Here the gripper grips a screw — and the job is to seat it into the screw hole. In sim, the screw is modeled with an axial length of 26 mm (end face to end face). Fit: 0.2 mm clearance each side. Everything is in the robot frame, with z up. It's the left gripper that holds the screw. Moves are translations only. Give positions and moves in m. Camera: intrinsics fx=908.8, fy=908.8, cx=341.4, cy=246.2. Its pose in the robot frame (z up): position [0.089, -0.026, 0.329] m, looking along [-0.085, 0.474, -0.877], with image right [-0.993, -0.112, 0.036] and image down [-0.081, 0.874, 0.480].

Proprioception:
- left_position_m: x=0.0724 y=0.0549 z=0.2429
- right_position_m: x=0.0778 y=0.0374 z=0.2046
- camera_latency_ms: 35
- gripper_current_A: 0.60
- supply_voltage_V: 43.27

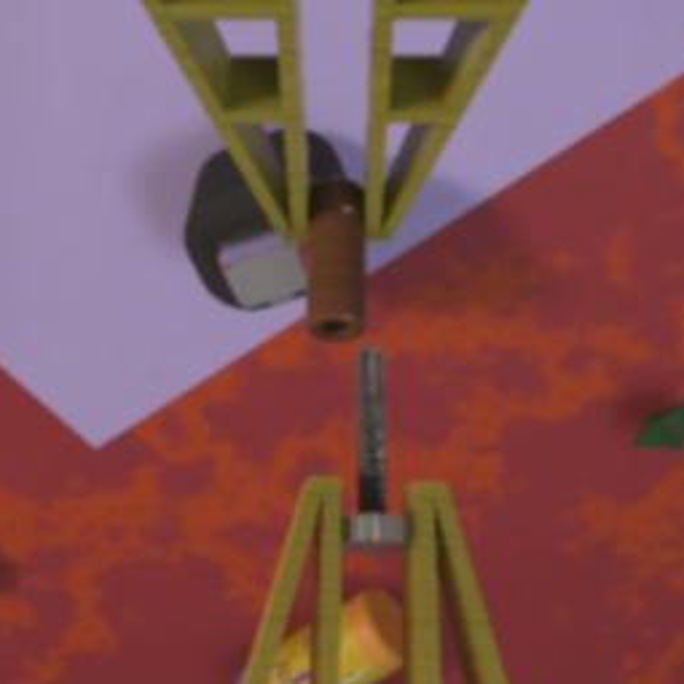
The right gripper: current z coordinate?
0.2046 m
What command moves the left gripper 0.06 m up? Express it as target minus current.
x=0.0000 y=0.0000 z=0.0600
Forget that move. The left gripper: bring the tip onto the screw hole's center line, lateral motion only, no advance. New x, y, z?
x=0.0769 y=0.0568 z=0.2419
